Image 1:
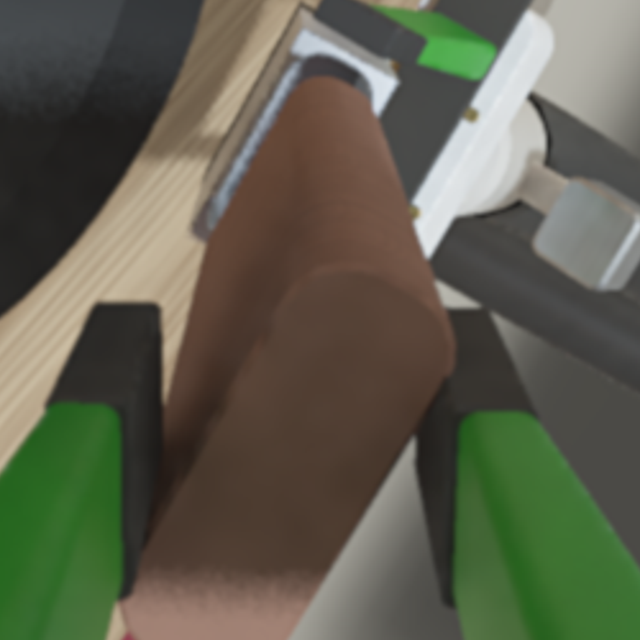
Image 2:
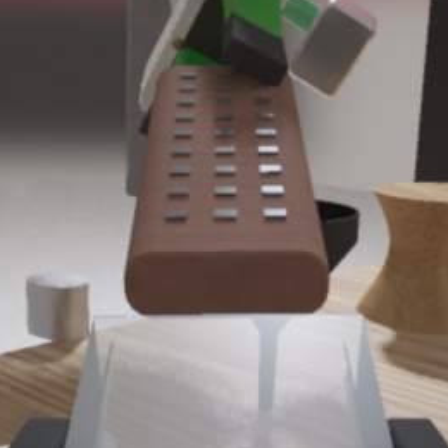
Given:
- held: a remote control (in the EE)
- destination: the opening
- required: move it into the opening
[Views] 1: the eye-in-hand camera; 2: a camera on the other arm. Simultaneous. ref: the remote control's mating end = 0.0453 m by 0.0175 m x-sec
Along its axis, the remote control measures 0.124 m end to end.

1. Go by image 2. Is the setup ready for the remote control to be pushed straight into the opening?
Yes. It's lined up and straight, so push it straight in.
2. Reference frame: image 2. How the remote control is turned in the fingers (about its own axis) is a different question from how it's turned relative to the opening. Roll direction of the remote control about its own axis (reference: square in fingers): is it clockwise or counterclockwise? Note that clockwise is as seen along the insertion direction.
Clockwise
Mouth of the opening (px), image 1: (290,160)
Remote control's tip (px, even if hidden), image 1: (289,189)
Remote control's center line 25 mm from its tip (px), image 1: (288,222)
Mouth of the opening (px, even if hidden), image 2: (227,361)
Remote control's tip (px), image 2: (226,287)
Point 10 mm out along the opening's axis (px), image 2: (227,332)
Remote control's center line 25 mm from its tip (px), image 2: (225,232)
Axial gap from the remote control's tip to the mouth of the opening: 27 mm
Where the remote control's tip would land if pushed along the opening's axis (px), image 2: (226,361)
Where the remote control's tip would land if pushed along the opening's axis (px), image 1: (289,160)
